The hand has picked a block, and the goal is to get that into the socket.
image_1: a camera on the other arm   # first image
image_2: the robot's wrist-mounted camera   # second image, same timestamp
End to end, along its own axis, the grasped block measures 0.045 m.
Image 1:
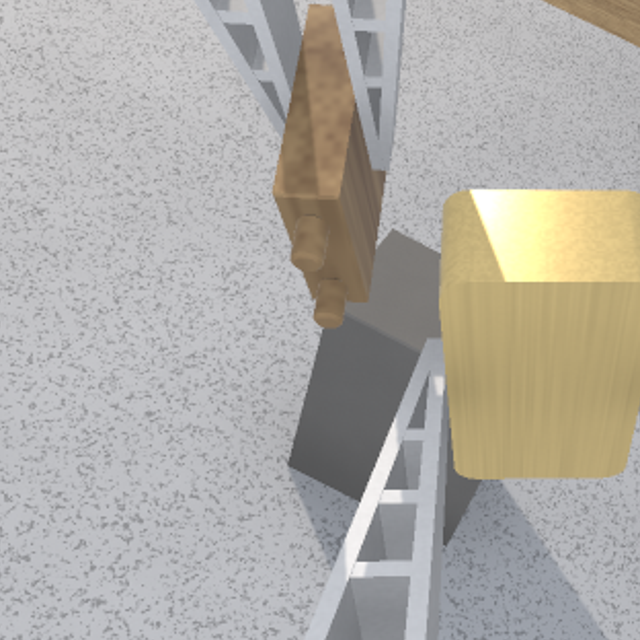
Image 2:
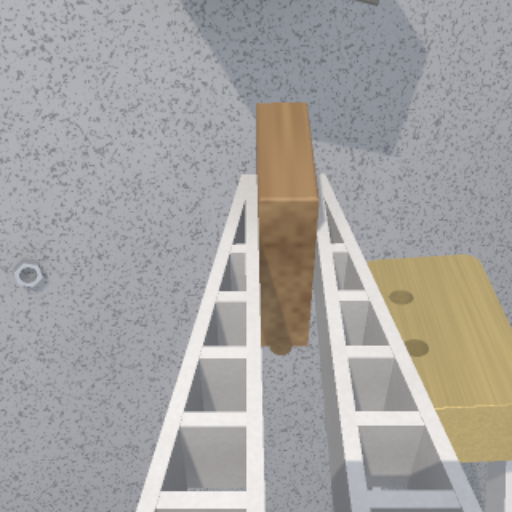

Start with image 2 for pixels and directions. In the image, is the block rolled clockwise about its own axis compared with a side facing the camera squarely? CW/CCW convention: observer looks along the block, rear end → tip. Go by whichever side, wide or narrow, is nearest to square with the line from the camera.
no
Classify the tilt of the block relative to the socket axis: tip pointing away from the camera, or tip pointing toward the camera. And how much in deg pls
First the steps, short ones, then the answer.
Tip at (279, 317)
30 mm back along its center line: (282, 212)
If it were straight, that would be at (270, 198)
The difference has a component of 12.1 px toward the camera
At about 2.71 px/mm, that's 12.1 / 2.71 = 4.5 mm
Its rear end leans asin(4.5 / 30) = 9° that way, so its tip points away from the camera
Answer: 9° away
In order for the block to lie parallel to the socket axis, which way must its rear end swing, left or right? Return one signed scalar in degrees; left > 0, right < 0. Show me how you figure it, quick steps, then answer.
Tip at (279, 317)
30 mm back along its center line: (282, 212)
If it were straight, that would be at (270, 198)
The difference has a component of 13.6 px right
At about 5.19 px/mm, that's 13.6 / 5.19 = 2.6 mm
Its rear end leans asin(2.6 / 30) = 5° that way, so its tip points left
Answer: 5
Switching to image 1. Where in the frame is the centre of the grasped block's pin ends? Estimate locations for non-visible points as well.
(317, 295)
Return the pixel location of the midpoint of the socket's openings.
(497, 313)
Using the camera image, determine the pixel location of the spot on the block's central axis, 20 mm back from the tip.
(334, 190)
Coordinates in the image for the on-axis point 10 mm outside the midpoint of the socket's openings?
(497, 264)
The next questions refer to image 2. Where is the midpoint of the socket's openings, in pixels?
(408, 321)
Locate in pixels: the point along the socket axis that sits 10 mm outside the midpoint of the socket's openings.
(410, 284)
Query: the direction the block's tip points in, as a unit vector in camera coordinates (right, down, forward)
[0.01, 0.74, 0.68]
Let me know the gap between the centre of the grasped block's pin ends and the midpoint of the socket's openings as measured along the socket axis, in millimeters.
3.5
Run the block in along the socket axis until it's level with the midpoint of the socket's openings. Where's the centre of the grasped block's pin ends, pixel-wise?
(280, 329)
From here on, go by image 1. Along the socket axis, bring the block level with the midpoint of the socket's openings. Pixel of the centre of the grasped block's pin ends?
(315, 313)
